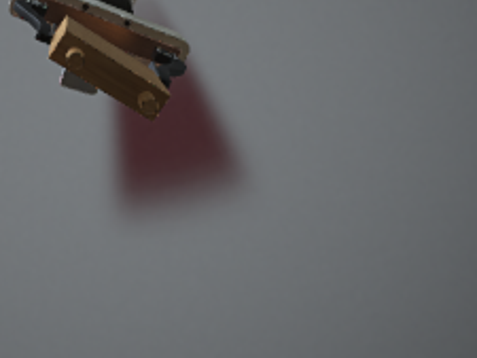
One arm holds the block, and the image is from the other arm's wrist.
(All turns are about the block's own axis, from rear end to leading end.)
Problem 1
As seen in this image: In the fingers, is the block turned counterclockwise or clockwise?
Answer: Clockwise

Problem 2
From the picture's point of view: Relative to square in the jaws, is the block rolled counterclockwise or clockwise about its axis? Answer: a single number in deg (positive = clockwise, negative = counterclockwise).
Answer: 11

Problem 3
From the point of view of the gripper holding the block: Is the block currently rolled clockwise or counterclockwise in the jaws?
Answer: Counterclockwise

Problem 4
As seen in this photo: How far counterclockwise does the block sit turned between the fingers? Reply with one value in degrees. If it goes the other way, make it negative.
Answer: -11
